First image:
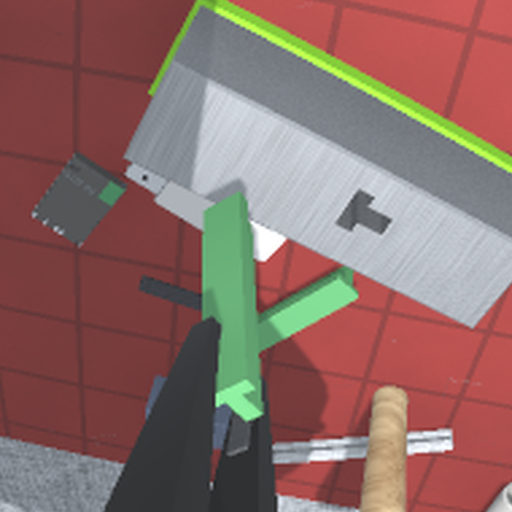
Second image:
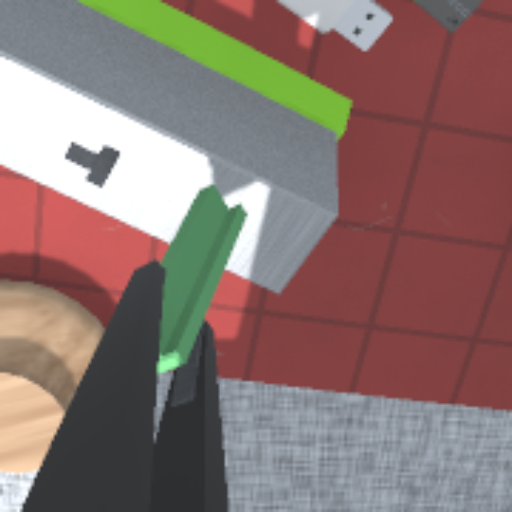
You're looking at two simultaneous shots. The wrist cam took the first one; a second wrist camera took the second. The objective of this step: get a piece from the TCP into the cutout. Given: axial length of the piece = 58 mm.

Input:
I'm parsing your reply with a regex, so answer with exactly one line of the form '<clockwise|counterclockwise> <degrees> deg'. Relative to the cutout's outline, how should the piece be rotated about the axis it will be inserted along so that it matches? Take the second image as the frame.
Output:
counterclockwise 30 deg
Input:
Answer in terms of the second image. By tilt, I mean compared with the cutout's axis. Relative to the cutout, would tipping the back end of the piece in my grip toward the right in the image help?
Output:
Yes
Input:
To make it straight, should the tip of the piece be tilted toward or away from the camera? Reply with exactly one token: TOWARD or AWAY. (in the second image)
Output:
TOWARD
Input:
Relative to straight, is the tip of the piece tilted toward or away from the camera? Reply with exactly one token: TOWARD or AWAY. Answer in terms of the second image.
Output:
AWAY
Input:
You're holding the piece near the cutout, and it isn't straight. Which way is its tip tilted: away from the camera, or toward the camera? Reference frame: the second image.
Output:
away
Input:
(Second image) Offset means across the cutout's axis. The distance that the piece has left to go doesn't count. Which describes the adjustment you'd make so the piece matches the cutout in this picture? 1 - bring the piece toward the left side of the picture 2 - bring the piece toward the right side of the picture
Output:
1
